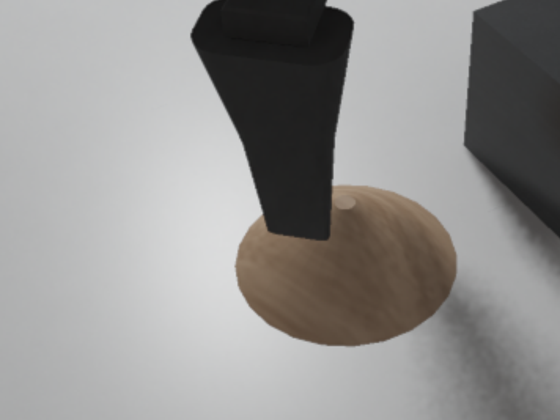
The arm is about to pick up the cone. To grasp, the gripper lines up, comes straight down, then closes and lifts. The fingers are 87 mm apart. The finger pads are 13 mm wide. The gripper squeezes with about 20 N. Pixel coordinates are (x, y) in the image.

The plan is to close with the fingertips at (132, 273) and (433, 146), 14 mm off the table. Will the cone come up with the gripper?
No.
